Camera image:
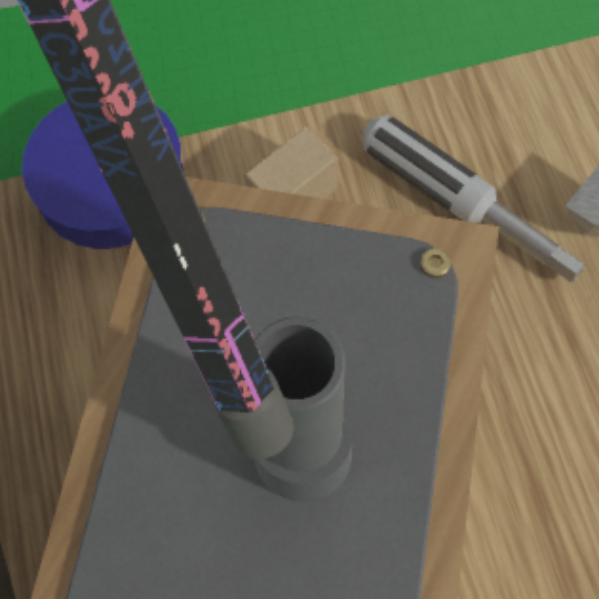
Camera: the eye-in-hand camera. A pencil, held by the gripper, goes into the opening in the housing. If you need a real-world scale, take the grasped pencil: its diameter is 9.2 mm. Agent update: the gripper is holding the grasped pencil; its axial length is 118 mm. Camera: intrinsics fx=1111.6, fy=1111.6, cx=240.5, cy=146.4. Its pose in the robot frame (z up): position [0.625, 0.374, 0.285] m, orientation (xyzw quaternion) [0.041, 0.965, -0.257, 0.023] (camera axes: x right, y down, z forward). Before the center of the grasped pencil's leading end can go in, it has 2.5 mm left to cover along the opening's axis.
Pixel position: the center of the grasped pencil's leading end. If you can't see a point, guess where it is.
[264, 434]
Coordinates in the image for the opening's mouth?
[296, 361]
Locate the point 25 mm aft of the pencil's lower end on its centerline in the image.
[215, 327]
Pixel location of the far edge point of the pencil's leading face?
[263, 413]
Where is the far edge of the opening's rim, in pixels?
[291, 325]
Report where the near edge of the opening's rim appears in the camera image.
[301, 399]
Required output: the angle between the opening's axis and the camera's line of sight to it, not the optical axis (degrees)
18.8
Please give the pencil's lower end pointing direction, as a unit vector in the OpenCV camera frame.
[0.27, 0.72, 0.64]
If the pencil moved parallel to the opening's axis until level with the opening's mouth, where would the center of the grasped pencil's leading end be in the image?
[265, 439]
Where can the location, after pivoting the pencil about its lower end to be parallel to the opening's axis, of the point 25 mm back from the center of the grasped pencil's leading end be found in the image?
[254, 380]
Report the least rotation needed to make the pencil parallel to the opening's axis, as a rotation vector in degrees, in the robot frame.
[-19, -11, 0]
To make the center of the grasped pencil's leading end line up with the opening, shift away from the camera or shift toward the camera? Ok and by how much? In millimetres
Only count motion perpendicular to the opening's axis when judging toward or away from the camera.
11.1 mm away
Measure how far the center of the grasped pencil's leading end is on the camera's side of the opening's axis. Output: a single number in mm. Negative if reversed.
11.1
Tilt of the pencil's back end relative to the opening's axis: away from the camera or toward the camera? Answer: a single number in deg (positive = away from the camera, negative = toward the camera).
19.4
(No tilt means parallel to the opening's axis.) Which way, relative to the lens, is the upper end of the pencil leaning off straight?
Away from the lens
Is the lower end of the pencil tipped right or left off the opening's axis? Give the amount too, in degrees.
10.1° right
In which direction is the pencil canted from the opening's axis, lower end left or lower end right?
right
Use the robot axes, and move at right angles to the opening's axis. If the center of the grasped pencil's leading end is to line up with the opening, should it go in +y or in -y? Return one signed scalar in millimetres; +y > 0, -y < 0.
-11.3
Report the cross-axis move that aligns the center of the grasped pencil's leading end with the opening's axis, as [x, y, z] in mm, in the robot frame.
[-5.6, -11.3, 0.0]
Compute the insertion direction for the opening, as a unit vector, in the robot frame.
[0.00, 0.00, -1.00]
